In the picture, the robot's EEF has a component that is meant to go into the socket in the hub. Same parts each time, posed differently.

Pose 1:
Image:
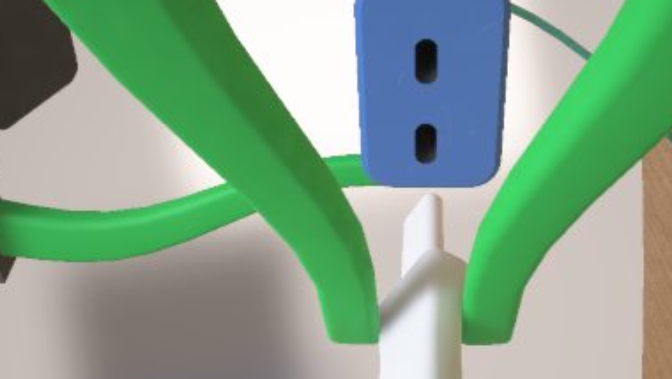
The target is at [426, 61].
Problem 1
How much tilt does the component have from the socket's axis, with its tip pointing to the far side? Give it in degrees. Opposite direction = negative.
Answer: -2
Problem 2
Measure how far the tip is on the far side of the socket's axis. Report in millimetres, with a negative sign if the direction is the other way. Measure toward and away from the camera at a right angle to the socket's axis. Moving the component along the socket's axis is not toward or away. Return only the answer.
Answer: +9.6
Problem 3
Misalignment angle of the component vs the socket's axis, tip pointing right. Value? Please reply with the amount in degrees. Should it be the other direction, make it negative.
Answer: +1

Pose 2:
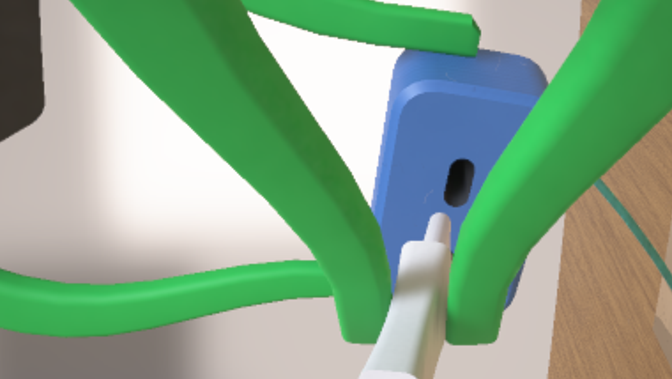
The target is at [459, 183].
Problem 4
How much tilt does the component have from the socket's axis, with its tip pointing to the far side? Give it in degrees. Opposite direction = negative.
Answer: +8
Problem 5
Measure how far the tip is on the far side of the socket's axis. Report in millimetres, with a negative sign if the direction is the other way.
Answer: +4.6
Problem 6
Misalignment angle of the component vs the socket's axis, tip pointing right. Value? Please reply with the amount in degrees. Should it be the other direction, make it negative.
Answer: +8

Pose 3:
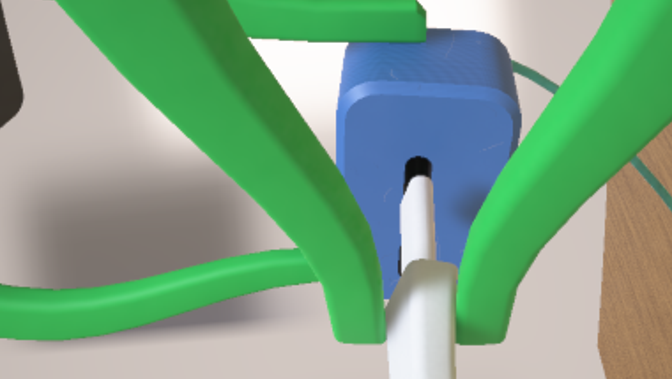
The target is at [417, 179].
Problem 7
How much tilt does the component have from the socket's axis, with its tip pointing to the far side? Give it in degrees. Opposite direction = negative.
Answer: -11
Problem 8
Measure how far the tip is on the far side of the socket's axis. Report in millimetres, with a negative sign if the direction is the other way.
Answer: -2.7
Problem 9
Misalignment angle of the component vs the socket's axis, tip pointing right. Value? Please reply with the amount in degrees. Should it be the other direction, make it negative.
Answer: -1

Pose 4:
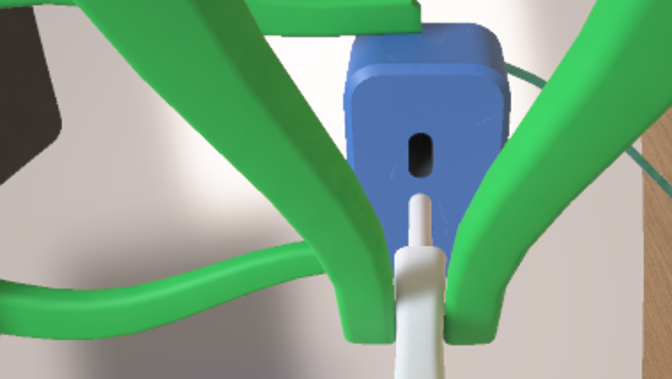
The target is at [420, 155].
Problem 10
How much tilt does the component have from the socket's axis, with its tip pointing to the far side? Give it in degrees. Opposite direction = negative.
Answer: 0
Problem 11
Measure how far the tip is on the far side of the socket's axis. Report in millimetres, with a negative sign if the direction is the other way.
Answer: 0.0
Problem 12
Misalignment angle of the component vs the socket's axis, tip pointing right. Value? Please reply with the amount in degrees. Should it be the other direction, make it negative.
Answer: 0

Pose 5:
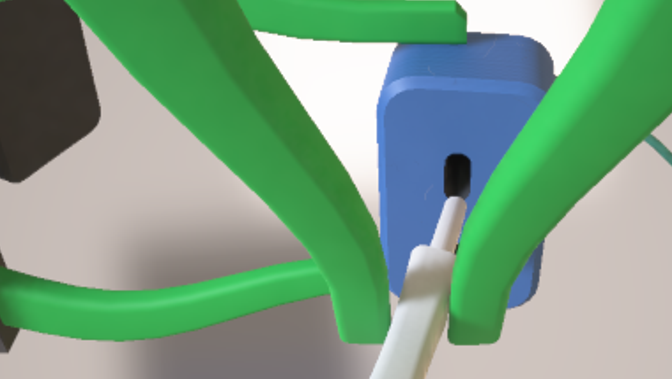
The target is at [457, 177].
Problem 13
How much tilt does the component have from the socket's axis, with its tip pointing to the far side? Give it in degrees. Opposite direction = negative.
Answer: -1
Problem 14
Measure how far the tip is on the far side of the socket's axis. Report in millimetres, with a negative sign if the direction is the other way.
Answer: +3.1
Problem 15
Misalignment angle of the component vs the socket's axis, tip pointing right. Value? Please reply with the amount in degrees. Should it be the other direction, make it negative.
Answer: +7
